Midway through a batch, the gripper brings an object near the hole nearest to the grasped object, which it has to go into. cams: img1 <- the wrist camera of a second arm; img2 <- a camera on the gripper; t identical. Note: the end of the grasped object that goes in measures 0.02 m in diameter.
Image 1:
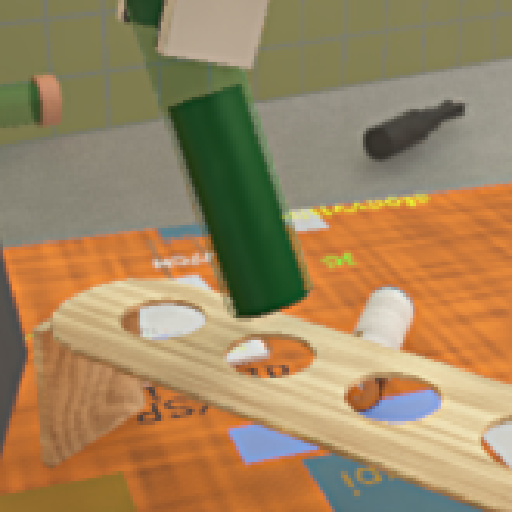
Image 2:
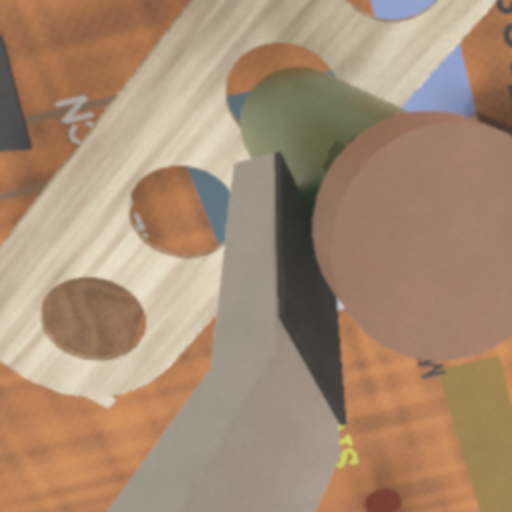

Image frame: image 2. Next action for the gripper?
Swing the object's rear end 10° to the left and 19° further from the camera, pivoting on its tip. Shift the object 3 mm to the left. Then push it straight in.
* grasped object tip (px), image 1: (271, 304)
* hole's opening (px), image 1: (270, 354)
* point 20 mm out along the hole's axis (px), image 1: (270, 272)
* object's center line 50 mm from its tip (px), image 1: (201, 88)
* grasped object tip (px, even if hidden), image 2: (297, 123)
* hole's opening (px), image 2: (282, 95)
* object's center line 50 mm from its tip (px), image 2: (364, 175)
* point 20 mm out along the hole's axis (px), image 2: (275, 144)
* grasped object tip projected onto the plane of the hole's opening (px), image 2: (300, 98)
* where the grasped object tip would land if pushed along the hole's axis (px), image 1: (272, 347)

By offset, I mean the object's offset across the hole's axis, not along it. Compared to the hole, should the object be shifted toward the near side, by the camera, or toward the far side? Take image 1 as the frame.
Toward the near side, 3 mm.

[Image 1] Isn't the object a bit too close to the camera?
No
